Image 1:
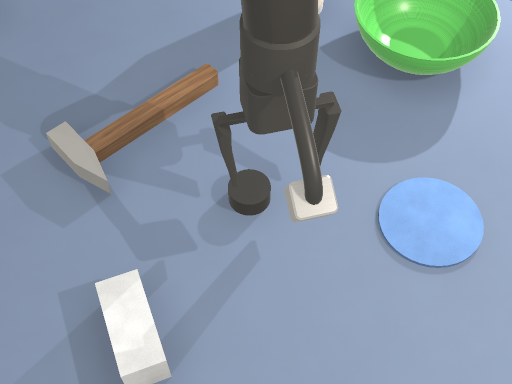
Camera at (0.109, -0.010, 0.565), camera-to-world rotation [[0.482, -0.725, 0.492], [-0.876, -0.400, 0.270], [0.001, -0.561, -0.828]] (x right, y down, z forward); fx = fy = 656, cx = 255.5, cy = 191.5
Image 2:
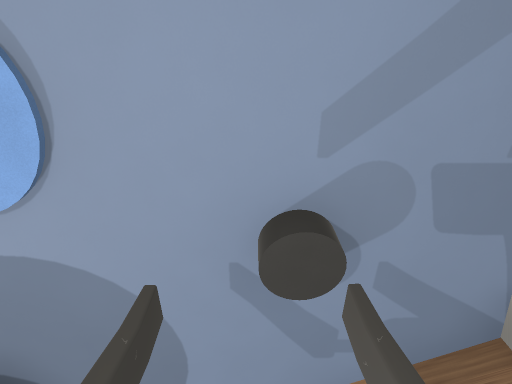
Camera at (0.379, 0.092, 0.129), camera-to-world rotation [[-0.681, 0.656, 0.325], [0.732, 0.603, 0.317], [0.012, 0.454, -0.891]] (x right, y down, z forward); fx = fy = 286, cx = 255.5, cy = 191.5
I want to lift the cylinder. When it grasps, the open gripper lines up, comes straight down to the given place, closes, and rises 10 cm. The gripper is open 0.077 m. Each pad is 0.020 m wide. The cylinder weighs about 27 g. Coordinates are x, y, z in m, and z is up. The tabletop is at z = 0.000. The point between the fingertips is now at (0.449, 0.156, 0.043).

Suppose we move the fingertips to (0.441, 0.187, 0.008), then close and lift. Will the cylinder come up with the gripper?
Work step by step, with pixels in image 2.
Open fingertips: (234, 270) and (373, 270)
Their height above the table: 0.008 m
Way in: clear.
The fingers overlap it by 0.012 m from their tips.
Width at the pads: 0.042 m
Once gripped, the pads press on it about 10° from head-on.
Weight: about 27 g
Center of mass: (299, 255), 0.013 m horizontally from the middle of where it's gripped
The pads can hold that.
Answer: Yes.

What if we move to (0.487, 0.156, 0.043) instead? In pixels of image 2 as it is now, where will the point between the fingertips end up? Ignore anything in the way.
(195, 344)
